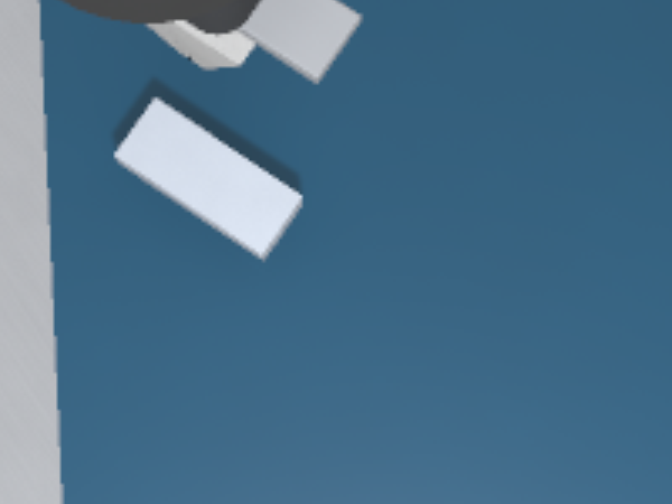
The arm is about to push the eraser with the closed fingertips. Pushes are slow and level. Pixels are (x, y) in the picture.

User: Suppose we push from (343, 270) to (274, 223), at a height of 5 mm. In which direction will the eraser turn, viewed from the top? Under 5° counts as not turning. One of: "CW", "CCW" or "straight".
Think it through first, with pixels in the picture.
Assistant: In the picture, it goes mostly left.
The center of mass is at (209, 179).
The push's line passes through the center of mass.
Pushing left, through the center of mass, slides it with almost no turn.
Answer: straight
